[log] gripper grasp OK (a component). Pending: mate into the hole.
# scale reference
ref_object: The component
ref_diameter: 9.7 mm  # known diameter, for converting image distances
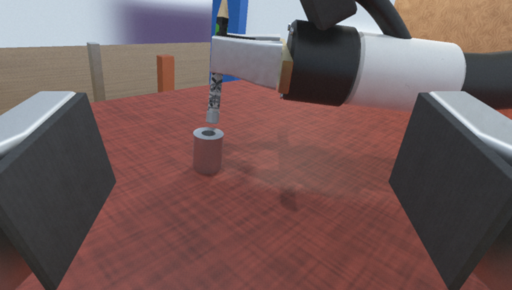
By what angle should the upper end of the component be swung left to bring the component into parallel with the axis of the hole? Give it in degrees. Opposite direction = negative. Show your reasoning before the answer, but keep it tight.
Leading end at [212, 123]
50 mm back along its center line: [219, 55]
If it were straight, that would be at [215, 55]
The difference has a component of 3.7 px right
At about 1.43 px/mm, that's 3.7 / 1.43 = 2.6 mm
Its upper end leans asin(2.6 / 50) = 3° that way, so its leading end points left
So: +3
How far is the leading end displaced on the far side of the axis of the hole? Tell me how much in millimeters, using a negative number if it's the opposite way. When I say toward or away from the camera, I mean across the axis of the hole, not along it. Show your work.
Leading end at [212, 123], hole at [208, 133]
Gap along the axis ≈ 2.2 mm
Pushed straight in, it lands at [212, 125]
Its miss has a component of 7.4 px away from the camera
Scale that way ≈ 0.54 px/mm
Offset = 7.4 / 0.54 = 13.7 mm
So: +13.7
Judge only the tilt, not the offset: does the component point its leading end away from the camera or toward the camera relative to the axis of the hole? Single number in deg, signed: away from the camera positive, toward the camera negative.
-15
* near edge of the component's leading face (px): [212, 123]
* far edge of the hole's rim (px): [208, 130]
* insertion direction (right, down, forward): [-0.10, 0.90, 0.43]
